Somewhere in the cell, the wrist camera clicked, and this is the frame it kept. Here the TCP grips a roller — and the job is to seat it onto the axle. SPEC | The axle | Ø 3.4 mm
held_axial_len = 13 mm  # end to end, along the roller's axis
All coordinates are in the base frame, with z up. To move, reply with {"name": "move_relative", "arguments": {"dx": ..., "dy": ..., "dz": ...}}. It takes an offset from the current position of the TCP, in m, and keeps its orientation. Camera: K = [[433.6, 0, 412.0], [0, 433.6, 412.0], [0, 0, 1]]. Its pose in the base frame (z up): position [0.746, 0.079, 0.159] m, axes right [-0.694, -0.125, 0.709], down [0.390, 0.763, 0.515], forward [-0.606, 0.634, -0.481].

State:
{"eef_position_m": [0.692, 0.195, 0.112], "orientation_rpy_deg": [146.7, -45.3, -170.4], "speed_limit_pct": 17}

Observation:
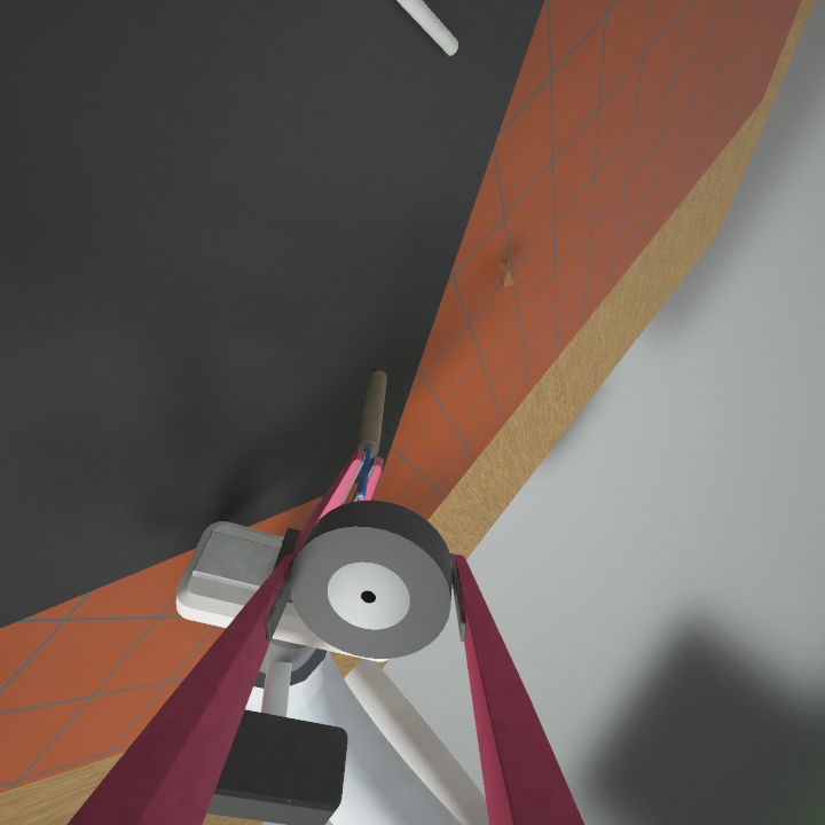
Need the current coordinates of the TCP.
[0.692, 0.195, 0.112]
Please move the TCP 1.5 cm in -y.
{"name": "move_relative", "arguments": {"dx": 0.000, "dy": -0.015, "dz": 0.000}}
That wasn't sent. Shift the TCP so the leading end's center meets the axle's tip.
{"name": "move_relative", "arguments": {"dx": -0.015, "dy": 0.005, "dz": -0.025}}
